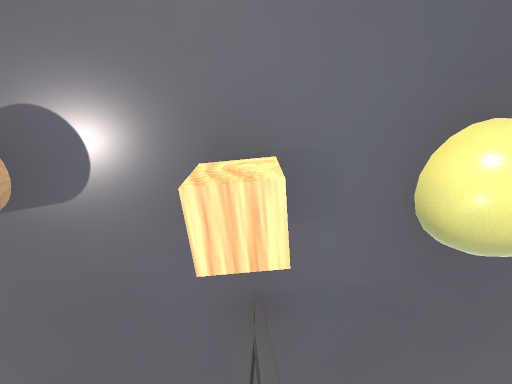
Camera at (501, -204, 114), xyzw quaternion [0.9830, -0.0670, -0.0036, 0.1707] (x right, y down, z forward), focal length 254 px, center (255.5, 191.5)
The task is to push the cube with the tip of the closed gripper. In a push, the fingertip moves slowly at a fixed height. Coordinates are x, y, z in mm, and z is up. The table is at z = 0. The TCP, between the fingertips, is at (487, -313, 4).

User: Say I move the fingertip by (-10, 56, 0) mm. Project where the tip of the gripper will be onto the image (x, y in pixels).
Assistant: (217, 224)

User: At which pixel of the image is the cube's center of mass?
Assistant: (240, 210)

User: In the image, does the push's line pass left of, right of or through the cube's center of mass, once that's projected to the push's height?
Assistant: Left of it

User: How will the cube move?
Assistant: It slides, and turns clockwise by about 20° (seen from above).

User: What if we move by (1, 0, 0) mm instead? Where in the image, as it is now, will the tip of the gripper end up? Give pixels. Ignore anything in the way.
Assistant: (256, 312)

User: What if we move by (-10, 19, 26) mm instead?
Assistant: (224, 328)

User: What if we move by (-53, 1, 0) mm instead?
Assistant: (159, 323)

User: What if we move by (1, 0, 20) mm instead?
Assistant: (257, 346)

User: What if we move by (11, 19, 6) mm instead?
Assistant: (270, 290)

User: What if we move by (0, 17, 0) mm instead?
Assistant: (250, 288)
